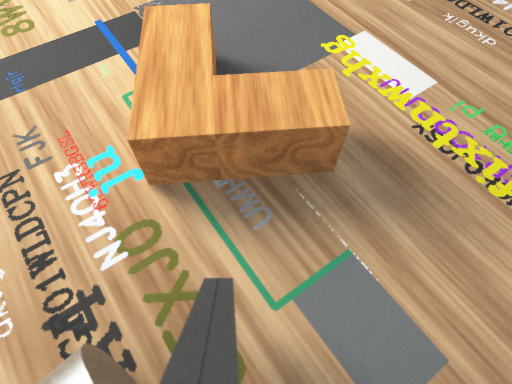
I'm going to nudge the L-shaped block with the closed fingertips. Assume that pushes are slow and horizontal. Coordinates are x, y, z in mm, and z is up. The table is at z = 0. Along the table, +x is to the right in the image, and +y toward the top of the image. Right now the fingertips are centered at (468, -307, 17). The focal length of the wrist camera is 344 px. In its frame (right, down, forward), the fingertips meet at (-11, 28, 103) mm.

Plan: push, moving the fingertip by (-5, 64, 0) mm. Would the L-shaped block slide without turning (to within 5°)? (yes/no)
yes
